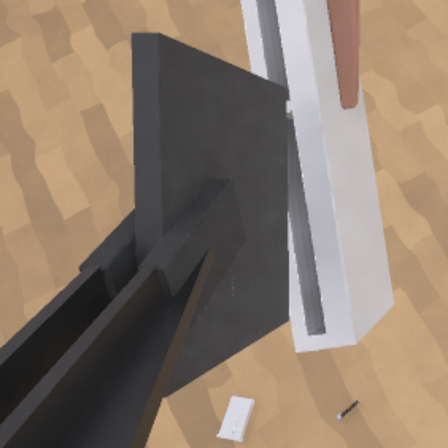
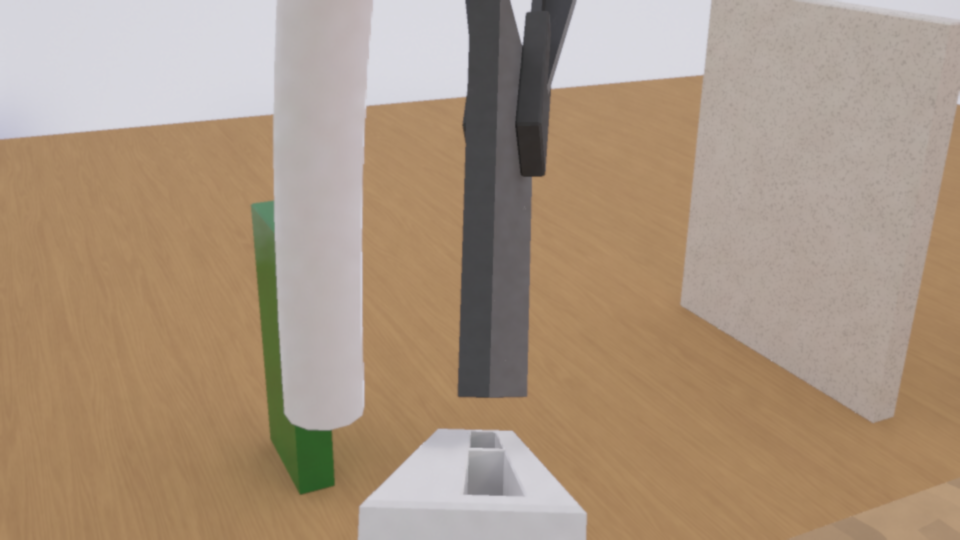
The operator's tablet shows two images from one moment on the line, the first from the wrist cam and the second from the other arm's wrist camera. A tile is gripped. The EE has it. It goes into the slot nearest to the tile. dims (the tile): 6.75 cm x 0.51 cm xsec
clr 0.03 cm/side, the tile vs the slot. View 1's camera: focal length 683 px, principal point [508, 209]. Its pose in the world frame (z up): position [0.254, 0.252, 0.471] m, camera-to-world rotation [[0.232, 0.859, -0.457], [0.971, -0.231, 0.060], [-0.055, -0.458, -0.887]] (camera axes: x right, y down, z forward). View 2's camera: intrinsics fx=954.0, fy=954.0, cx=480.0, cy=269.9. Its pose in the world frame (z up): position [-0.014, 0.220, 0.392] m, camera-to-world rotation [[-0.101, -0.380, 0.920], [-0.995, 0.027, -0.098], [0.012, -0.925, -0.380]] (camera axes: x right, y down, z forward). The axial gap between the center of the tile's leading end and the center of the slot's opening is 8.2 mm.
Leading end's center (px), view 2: [498, 397]
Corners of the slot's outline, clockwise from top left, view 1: [273, 113], [291, 111], [326, 333], [307, 336]
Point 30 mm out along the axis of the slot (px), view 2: [488, 288]
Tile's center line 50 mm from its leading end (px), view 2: [505, 145]
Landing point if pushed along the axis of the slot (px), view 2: [497, 440]
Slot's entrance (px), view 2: [484, 438]
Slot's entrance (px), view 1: [299, 224]
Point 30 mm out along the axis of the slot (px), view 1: [264, 231]
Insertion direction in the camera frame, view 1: [0.00, -0.04, 1.00]
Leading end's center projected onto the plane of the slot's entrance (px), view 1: [288, 204]
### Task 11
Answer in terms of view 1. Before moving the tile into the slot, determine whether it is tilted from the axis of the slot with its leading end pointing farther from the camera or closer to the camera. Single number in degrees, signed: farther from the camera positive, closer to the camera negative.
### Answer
0
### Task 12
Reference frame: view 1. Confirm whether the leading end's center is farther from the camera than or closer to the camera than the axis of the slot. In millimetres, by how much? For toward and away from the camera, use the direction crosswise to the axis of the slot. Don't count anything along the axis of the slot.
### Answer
Farther, 2 mm
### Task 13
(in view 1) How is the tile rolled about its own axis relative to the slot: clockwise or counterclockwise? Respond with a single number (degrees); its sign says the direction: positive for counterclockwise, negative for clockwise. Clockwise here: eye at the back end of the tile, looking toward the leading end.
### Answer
-8
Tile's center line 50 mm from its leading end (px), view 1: [202, 212]
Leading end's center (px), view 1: [279, 204]
